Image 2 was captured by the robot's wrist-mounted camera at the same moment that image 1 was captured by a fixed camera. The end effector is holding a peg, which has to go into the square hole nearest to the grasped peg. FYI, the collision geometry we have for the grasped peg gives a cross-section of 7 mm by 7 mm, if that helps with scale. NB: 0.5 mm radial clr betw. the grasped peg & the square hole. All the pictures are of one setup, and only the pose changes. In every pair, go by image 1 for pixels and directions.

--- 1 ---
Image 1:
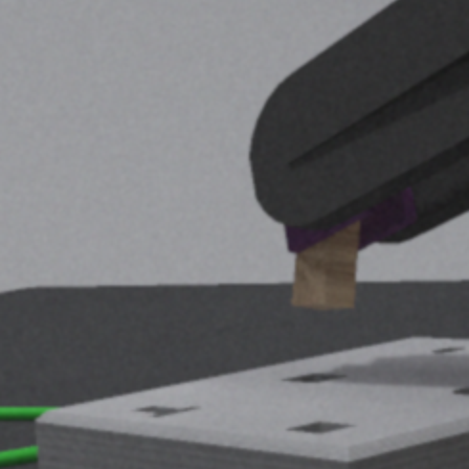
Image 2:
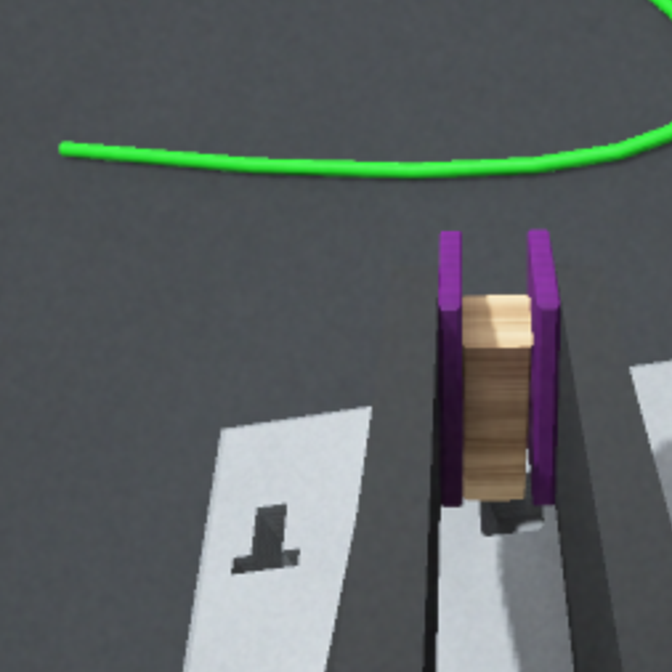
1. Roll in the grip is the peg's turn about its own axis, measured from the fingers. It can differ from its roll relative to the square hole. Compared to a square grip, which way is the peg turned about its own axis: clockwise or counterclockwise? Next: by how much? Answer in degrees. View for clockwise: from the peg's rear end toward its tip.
0 deg
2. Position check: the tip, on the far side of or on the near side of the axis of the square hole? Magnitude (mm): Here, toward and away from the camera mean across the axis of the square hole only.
Near side, 1.5 mm
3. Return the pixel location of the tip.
x=322, y=306

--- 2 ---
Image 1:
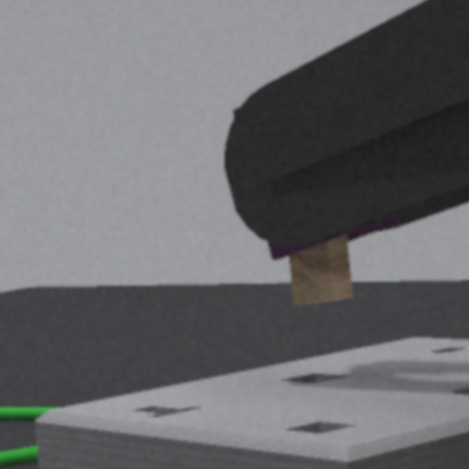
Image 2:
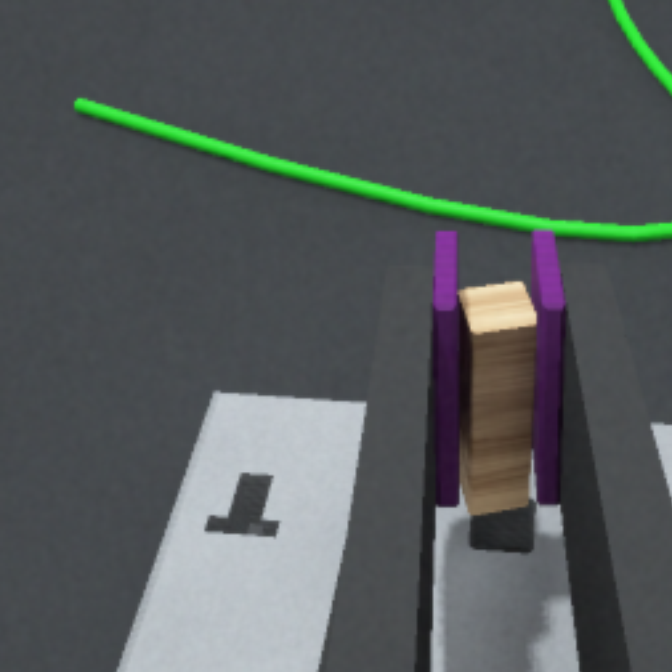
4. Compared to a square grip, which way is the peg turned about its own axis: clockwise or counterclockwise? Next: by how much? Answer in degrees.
Counterclockwise, 12 deg
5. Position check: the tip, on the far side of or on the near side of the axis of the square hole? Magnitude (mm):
Near side, 3.6 mm
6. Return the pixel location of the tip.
x=323, y=301

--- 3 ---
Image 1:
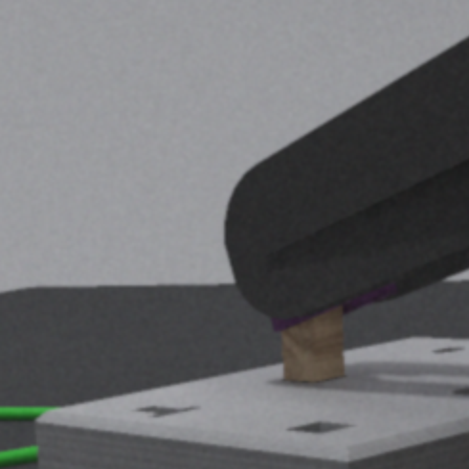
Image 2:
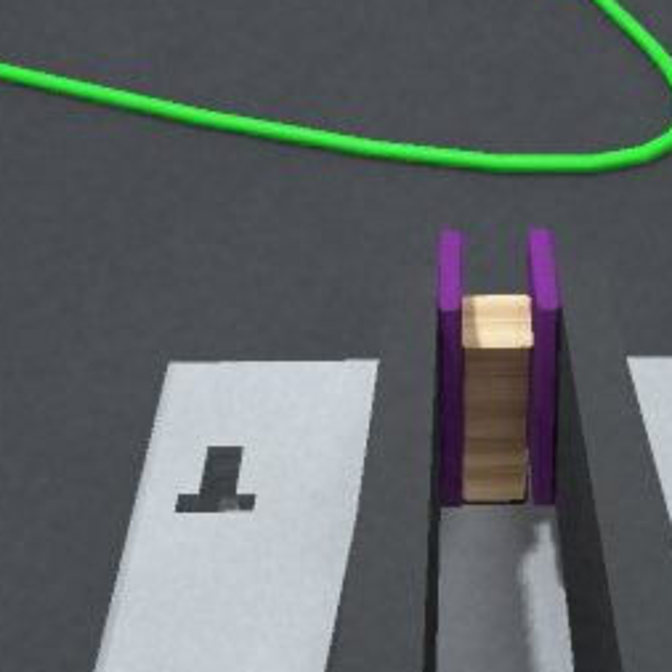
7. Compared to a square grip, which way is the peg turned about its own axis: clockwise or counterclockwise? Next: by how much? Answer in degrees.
0 deg
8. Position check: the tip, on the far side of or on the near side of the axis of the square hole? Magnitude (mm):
0.0 mm
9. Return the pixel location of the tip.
x=314, y=377
